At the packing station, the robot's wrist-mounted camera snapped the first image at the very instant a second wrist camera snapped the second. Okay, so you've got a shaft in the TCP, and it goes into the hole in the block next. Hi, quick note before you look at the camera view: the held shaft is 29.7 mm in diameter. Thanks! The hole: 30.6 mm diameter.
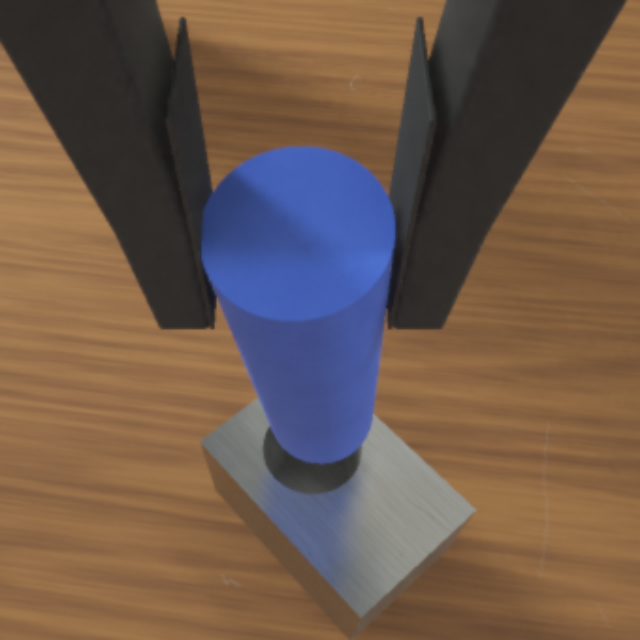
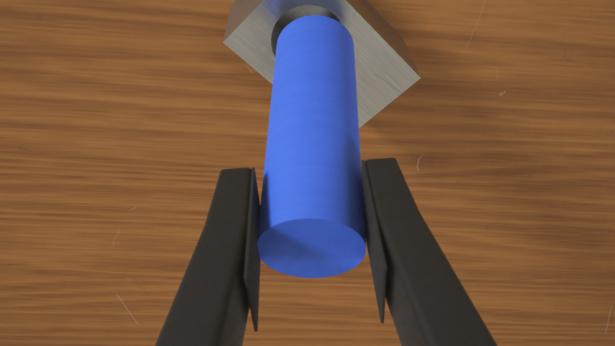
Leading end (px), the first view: (321,413)
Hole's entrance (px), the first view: (312,447)
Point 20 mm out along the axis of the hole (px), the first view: (313,416)
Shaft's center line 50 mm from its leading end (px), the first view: (311,341)
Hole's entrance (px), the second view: (308,41)
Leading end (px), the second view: (315,49)
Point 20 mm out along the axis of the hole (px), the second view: (310,63)
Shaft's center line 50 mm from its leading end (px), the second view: (313,142)
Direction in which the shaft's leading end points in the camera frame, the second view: [0.02, -0.76, 0.65]
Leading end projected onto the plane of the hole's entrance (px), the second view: (313,33)
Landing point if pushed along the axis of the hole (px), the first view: (319,437)
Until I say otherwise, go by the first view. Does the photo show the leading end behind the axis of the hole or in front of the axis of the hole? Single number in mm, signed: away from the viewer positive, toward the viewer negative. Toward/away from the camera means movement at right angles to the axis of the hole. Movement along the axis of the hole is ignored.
4
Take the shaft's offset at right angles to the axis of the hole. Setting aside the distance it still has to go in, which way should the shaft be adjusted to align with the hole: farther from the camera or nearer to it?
Nearer
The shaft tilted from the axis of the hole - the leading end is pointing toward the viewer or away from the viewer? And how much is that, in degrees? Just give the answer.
Away, 11 degrees
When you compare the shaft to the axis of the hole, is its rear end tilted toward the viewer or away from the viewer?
Toward
